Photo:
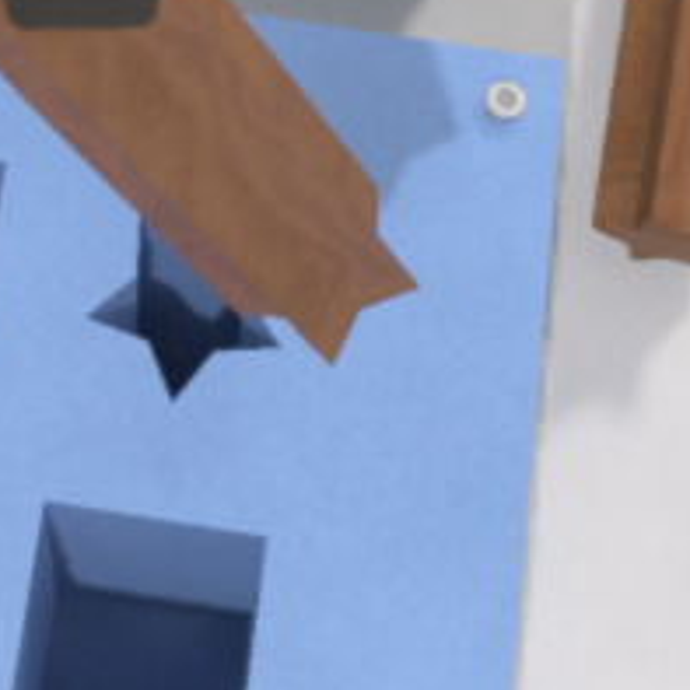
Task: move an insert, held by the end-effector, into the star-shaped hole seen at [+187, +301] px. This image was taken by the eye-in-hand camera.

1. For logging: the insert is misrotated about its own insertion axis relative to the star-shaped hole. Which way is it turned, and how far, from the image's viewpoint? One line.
counterclockwise 10.2 degrees

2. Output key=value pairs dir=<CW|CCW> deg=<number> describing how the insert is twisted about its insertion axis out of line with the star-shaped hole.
dir=CCW deg=10.2

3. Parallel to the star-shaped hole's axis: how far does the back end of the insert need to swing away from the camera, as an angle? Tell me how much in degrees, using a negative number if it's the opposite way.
-1.0

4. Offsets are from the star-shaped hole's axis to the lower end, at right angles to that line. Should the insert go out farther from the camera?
Yes

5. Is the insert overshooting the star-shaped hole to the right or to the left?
right

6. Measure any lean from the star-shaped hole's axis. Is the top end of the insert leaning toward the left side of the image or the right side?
Left side

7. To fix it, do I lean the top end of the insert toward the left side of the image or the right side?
Right side
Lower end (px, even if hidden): [329, 274]
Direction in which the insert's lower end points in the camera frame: [0.39, 0.51, 0.77]
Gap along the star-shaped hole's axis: 42 mm
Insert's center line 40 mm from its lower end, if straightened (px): [366, 86]
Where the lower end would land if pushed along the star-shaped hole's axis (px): [301, 412]
